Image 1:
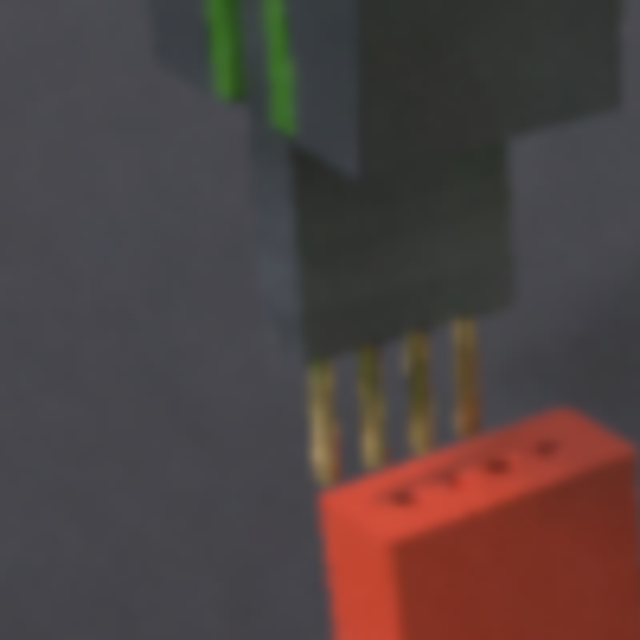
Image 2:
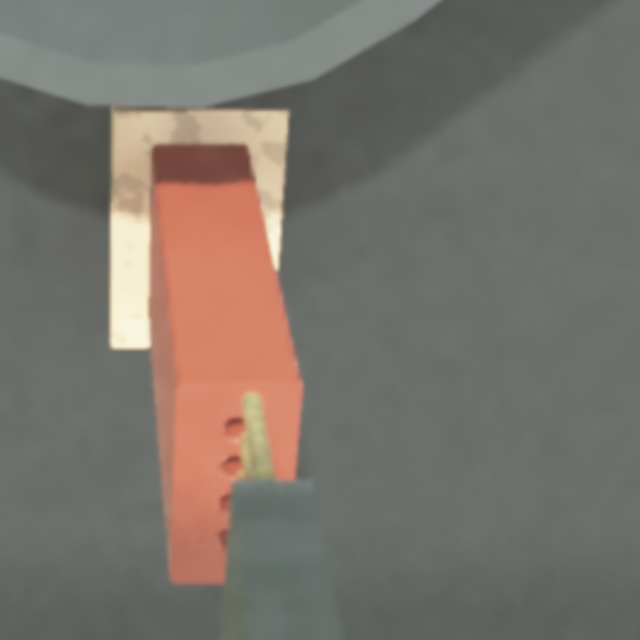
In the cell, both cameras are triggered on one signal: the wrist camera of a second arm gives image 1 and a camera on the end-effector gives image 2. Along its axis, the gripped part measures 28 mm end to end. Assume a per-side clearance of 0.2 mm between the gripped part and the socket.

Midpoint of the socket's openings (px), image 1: [478, 473]
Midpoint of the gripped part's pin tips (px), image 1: [399, 456]
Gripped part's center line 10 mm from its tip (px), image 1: [387, 255]
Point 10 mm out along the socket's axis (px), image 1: [459, 278]
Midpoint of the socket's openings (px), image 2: [233, 486]
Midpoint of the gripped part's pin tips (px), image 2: [247, 457]
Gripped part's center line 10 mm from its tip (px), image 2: [272, 625]
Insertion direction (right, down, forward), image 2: [-0.02, -0.47, 0.88]
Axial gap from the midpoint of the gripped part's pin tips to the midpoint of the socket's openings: 2.1 mm
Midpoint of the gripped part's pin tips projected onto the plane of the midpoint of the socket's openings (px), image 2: [242, 427]
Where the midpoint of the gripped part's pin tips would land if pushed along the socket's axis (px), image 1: [403, 497]

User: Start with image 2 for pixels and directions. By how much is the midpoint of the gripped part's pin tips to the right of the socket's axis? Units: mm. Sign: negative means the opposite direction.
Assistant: 0.9

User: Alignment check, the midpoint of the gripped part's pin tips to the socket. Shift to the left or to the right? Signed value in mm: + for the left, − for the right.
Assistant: 0.9

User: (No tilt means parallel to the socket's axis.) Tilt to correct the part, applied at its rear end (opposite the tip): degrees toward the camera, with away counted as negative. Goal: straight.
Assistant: 3°

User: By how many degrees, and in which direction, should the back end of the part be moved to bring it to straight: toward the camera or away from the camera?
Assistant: 3°, toward the camera

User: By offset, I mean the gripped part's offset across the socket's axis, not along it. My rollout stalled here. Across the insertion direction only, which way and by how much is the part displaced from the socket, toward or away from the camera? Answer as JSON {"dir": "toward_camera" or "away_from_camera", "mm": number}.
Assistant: {"dir": "toward_camera", "mm": 3.8}

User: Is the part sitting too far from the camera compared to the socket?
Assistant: No
